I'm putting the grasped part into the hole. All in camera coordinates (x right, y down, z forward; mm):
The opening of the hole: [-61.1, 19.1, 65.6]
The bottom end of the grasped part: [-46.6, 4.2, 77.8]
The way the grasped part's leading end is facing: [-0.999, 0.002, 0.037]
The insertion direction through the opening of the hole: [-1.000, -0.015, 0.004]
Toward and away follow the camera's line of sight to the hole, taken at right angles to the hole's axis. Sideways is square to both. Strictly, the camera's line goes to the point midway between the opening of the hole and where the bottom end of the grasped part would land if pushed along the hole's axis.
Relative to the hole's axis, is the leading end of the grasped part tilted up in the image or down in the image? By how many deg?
0.6° down
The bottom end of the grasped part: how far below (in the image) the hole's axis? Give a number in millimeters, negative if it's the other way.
-17.0
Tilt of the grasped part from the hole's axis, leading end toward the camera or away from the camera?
away
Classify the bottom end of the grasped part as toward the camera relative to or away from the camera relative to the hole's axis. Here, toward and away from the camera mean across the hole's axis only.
away
